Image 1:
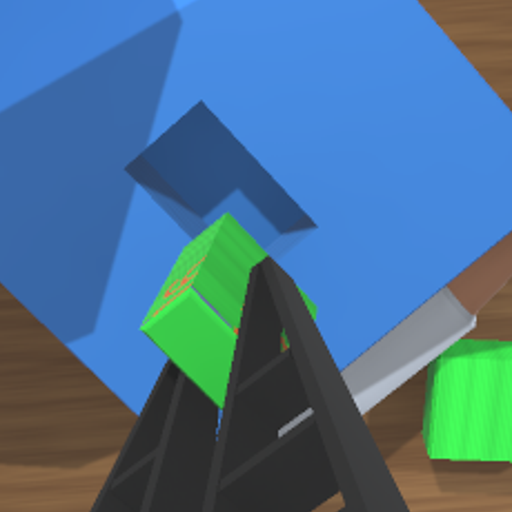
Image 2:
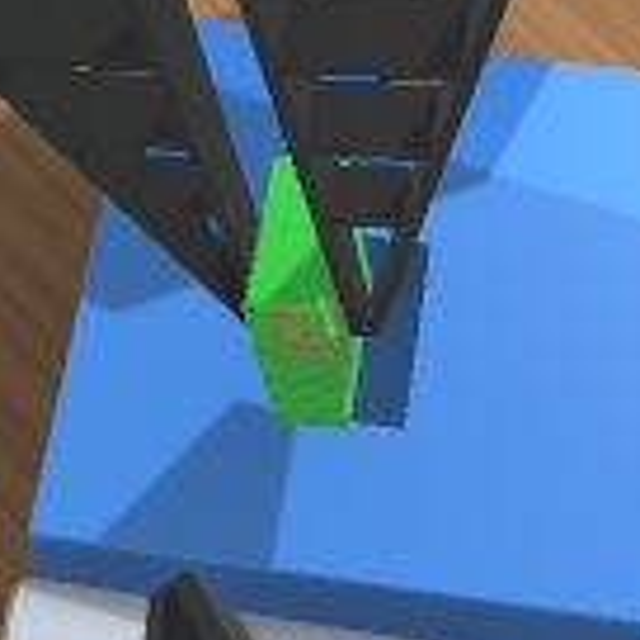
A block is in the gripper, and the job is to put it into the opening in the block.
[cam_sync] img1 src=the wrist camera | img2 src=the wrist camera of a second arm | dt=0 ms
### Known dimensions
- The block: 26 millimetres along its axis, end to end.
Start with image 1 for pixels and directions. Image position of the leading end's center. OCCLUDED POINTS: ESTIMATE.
[251, 275]
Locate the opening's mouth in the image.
[222, 198]
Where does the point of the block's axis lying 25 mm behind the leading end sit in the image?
[220, 361]
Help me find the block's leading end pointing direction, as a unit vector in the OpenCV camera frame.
[0.08, -0.31, 0.95]
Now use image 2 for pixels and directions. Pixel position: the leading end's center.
[324, 356]
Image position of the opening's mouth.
[354, 326]
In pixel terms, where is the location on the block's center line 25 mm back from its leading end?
[296, 237]
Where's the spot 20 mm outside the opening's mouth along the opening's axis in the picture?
[360, 238]
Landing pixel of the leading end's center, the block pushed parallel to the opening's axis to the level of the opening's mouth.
[323, 394]
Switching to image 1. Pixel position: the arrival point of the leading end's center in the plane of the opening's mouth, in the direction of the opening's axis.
[254, 255]
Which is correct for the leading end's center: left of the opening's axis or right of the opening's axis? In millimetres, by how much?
right, 6.4 mm
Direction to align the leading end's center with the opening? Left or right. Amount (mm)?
left, 6.4 mm
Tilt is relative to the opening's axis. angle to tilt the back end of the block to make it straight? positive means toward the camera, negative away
+6°
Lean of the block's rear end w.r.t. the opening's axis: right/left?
left
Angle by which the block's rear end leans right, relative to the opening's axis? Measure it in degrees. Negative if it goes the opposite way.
-5
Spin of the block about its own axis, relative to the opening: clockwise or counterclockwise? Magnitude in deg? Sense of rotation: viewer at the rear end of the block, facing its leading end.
0 deg
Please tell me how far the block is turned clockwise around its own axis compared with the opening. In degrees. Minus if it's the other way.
0
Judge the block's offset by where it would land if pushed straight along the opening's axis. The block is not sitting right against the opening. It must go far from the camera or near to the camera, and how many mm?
Near to the camera, by 8.1 mm.
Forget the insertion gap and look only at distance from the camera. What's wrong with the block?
Too far from the camera.
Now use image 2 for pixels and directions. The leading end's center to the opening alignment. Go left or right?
right
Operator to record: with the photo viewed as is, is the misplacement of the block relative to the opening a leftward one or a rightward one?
Leftward
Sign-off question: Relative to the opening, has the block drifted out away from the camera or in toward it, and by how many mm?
In toward the camera, 9.7 mm
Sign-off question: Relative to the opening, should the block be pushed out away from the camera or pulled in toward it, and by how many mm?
Out away from the camera, 9.7 mm
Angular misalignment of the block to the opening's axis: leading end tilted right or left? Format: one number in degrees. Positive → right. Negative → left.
8
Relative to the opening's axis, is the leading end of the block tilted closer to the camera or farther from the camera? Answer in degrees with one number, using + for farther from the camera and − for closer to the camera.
-1
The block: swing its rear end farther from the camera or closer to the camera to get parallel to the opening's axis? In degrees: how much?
closer, 1 deg
